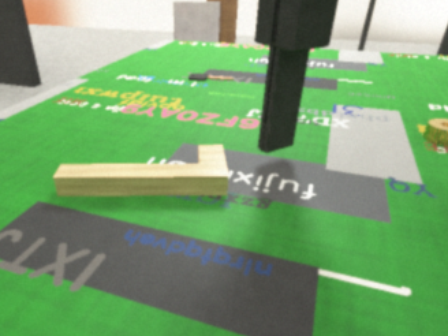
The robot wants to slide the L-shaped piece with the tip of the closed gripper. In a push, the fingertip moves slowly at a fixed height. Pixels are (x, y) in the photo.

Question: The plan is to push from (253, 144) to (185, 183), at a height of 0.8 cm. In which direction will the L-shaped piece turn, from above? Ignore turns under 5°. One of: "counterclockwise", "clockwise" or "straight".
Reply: clockwise
